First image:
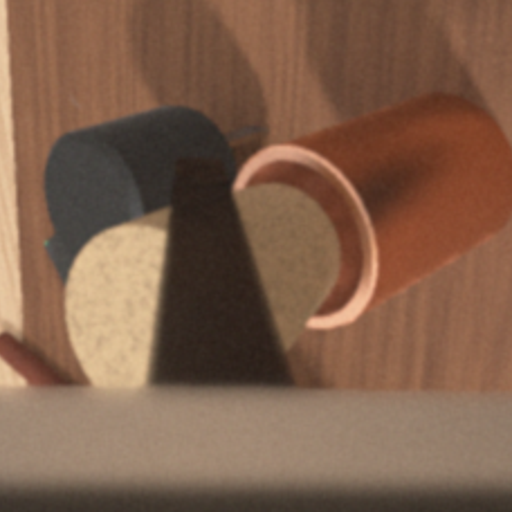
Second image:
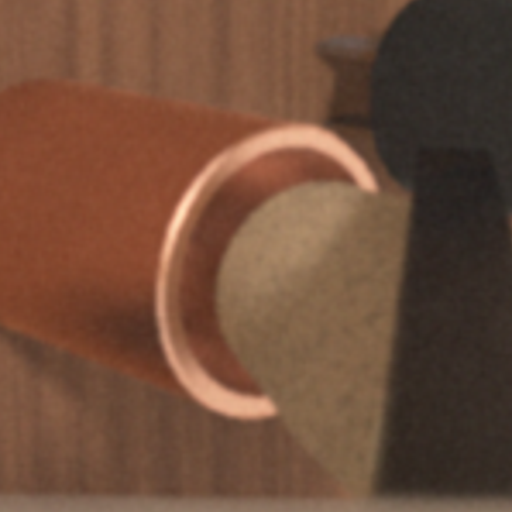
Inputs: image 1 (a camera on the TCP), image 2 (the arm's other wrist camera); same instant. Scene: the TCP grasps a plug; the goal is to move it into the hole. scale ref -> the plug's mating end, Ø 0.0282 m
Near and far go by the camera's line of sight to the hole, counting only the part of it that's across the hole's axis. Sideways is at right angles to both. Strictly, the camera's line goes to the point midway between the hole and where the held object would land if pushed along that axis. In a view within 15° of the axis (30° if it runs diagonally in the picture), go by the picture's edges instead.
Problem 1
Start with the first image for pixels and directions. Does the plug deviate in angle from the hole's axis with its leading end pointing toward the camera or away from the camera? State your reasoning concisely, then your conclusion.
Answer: If it were straight, the plug would be seen about 47° from end-on
It's seen about 33° from end-on
Its rear end leans 47 - 33 = 14° toward the camera, so its leading end points away from the camera
=> Away
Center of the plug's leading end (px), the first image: (279, 247)
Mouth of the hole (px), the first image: (297, 239)
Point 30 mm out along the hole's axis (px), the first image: (169, 298)
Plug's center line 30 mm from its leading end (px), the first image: (183, 309)
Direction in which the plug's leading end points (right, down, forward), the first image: [0.49, -0.19, 0.85]
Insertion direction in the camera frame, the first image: [0.68, -0.22, 0.69]
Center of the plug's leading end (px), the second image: (311, 280)
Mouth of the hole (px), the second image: (283, 271)
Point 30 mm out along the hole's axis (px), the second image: (483, 329)
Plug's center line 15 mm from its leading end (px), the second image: (381, 327)
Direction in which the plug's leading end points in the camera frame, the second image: [-0.59, -0.23, 0.77]
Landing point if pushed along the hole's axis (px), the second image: (282, 272)
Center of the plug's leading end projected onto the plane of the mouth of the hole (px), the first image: (297, 239)
